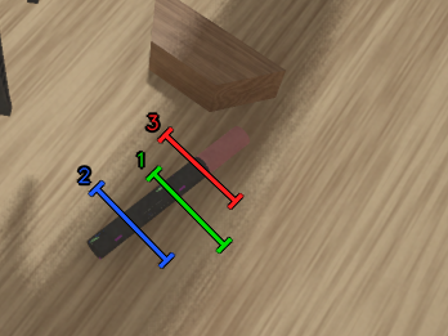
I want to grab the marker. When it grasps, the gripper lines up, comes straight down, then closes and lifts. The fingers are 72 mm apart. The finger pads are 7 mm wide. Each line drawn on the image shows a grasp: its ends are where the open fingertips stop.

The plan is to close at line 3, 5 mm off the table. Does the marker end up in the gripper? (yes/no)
yes
